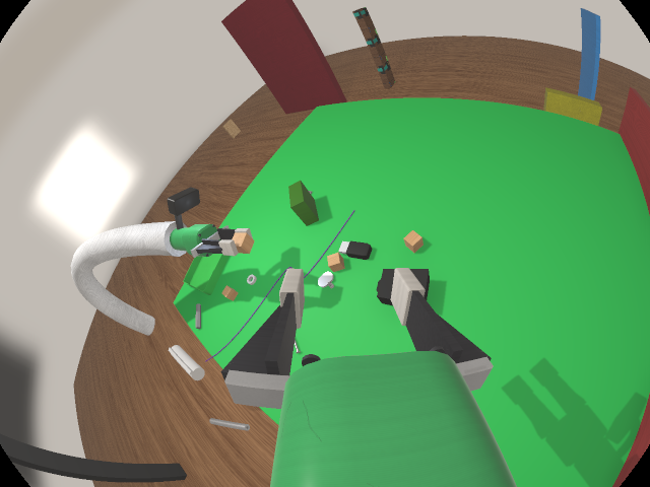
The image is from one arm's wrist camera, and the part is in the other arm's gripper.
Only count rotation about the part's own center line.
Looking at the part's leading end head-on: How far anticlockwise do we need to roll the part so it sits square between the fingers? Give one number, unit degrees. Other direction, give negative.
-31
